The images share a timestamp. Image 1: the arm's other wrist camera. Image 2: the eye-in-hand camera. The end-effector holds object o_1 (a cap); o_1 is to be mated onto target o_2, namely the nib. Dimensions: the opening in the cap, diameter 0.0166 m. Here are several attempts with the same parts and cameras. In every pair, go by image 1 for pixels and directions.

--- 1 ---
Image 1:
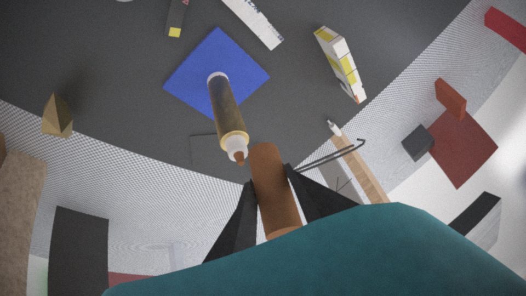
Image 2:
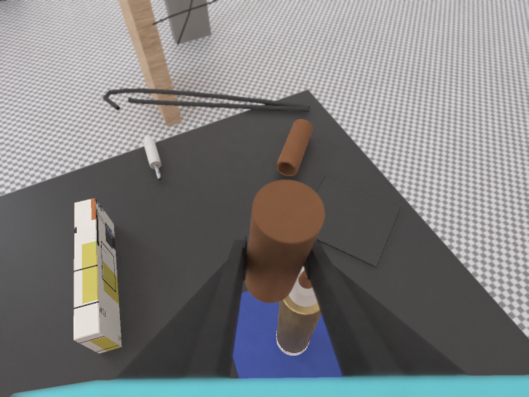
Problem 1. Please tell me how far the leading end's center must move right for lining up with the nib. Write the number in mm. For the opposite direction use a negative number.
-16.1
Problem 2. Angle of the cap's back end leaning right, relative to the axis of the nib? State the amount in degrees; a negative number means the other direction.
-5
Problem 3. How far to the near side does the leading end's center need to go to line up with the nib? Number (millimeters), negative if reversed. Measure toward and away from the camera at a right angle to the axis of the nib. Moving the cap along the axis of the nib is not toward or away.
-6.0
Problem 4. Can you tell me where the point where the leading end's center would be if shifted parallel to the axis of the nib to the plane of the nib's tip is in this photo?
[261, 150]

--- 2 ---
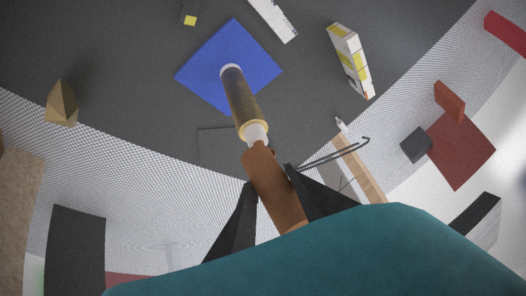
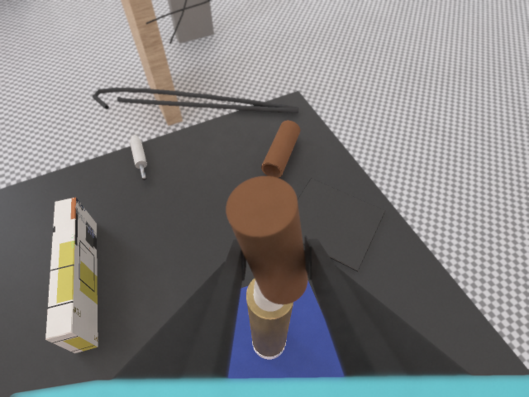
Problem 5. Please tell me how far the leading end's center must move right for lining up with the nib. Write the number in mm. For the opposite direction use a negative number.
5.2
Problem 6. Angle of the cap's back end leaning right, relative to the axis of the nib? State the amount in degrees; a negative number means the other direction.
8
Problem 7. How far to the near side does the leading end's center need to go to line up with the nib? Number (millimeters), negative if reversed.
-1.2
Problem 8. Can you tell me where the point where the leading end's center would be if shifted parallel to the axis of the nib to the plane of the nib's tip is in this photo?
[254, 154]

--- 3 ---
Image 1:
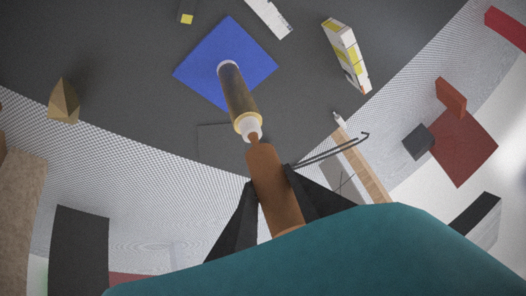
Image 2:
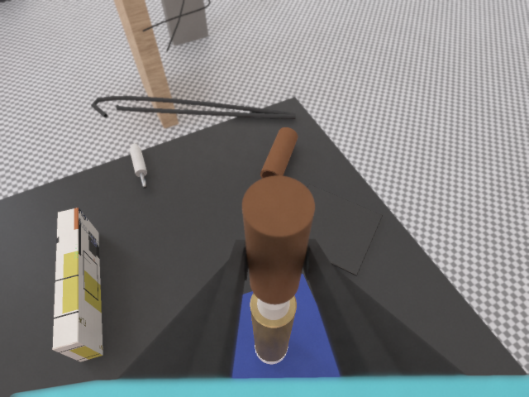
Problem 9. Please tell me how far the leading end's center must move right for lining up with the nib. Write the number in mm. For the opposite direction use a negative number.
0.0
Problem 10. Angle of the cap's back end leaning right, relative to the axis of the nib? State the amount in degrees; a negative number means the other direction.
0
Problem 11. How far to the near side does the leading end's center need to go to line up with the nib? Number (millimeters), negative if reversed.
0.0
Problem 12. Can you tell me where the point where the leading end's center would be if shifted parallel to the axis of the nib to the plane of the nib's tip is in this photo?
[255, 144]

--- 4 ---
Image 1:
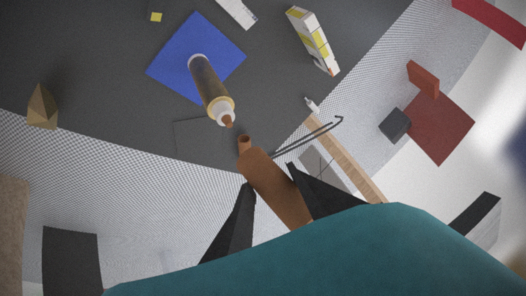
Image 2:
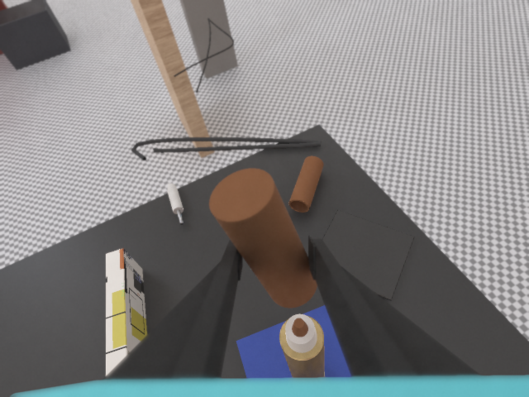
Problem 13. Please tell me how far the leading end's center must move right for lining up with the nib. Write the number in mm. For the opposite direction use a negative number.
-0.9
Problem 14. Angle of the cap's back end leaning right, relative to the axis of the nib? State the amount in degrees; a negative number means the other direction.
11
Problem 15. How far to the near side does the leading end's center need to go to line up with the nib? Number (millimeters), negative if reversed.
6.2
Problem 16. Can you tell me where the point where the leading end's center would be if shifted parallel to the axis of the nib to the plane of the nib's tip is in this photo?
[233, 130]

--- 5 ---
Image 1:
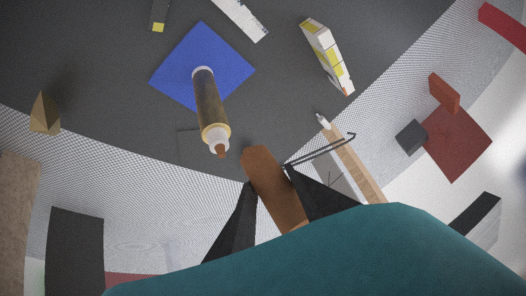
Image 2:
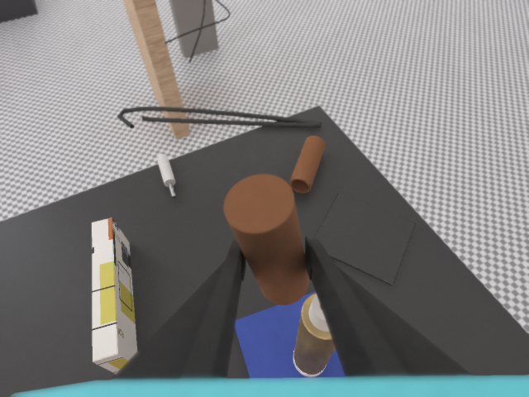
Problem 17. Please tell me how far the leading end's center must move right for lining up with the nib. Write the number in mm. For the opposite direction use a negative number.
-20.4
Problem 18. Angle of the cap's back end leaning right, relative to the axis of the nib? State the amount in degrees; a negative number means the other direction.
8
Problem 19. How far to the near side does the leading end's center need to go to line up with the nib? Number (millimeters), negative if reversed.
-0.1
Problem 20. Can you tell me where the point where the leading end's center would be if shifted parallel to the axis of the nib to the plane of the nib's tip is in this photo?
[250, 146]
